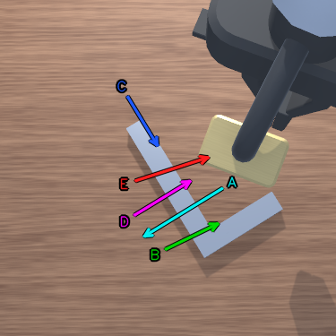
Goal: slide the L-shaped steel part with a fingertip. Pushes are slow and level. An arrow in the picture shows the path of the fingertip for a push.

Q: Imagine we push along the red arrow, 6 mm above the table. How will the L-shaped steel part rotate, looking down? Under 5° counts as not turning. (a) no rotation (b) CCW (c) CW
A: c
